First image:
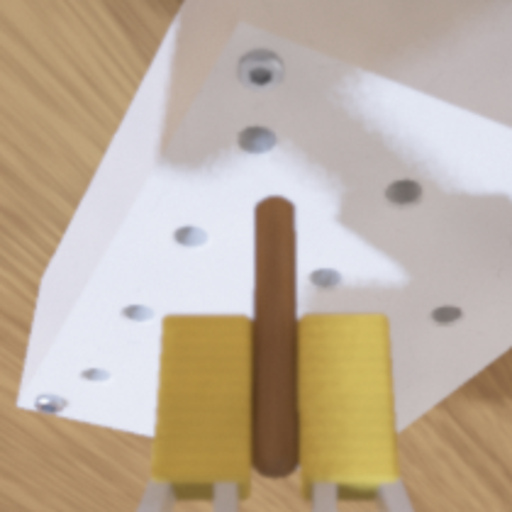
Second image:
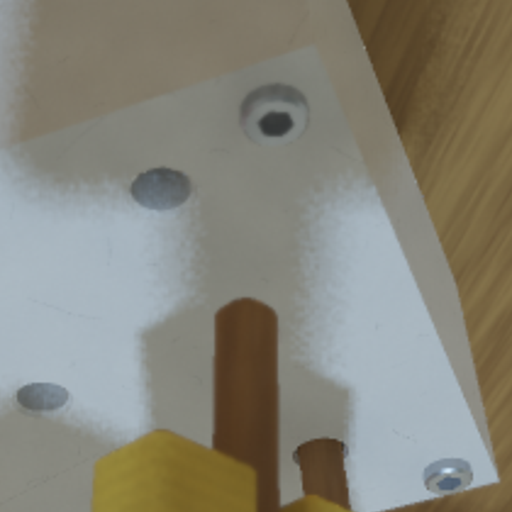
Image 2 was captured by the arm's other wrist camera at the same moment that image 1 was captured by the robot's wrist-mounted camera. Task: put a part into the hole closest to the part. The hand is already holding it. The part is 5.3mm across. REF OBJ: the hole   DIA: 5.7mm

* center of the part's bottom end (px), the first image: (275, 201)
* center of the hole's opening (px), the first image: (256, 143)
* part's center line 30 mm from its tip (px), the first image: (275, 432)
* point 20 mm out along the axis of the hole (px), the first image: (253, 255)
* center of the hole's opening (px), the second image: (161, 193)
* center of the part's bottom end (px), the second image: (246, 308)
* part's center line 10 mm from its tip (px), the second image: (245, 413)
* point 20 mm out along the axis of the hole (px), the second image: (172, 367)
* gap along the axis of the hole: 16 mm
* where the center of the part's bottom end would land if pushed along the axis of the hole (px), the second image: (231, 168)
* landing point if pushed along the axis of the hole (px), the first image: (276, 109)
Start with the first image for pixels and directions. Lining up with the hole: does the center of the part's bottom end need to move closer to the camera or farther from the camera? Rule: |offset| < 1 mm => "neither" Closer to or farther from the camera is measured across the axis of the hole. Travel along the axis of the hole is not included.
farther
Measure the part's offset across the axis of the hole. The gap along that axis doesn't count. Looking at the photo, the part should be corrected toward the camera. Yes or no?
No
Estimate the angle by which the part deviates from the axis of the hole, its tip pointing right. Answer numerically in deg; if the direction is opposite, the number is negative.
-1
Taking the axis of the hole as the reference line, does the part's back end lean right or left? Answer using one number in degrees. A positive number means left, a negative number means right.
-1
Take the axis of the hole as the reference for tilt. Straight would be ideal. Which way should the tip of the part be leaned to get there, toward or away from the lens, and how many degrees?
Away from the lens, 7°
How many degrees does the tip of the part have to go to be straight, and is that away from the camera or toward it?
7°, away from the camera
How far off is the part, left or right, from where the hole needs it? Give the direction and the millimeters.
3 mm right
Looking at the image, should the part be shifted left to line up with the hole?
Yes
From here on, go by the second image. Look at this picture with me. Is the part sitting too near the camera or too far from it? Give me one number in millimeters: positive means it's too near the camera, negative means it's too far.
+3 mm
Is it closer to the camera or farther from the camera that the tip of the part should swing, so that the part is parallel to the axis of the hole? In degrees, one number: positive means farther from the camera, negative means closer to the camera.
+6
